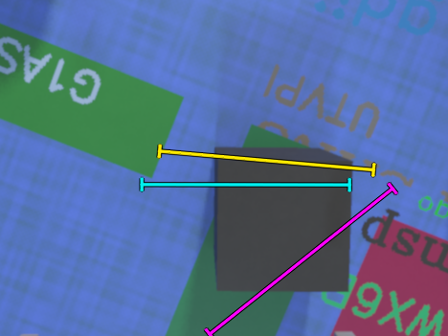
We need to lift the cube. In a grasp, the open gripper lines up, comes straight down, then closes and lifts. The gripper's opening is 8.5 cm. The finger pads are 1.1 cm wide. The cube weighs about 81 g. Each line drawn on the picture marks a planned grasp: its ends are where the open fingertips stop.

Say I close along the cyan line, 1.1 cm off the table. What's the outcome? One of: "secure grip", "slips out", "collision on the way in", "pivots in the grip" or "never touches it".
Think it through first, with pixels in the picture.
Open fingertips: (141, 184) and (349, 184)
Way in: clear.
The fingers overlap it by 3.4 cm from their tips.
Width at the pads: 4.5 cm
Once gripped, the pads press on it head-on.
Weight: about 81 g
Center of mass: (273, 211), 0.8 cm horizontally from the middle of where it's gripped
The pads can hold that.
Answer: secure grip
